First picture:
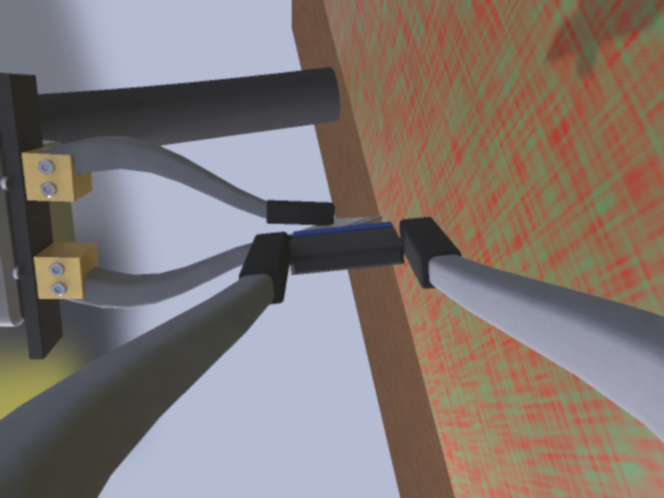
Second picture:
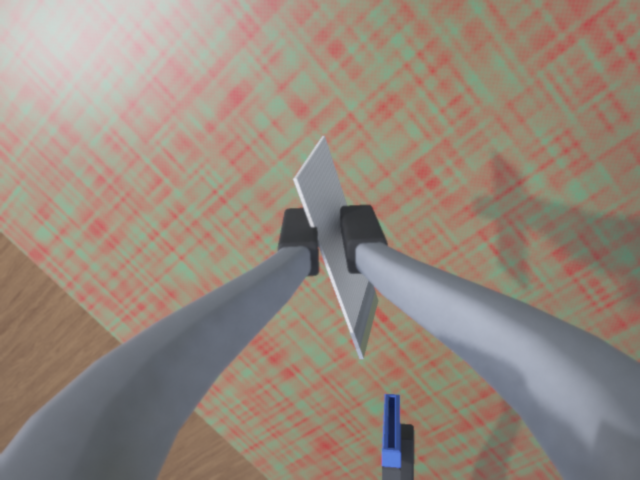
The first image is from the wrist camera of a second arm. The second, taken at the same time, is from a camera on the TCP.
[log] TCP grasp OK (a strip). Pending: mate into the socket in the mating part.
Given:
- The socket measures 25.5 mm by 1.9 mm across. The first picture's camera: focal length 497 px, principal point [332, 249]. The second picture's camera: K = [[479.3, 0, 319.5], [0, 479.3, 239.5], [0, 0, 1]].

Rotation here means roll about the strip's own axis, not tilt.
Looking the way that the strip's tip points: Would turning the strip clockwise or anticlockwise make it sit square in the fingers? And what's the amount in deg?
Anticlockwise, 17°
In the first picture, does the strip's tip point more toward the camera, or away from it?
Toward
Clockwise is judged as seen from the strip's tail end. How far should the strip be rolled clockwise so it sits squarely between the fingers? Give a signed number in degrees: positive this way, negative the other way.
-17
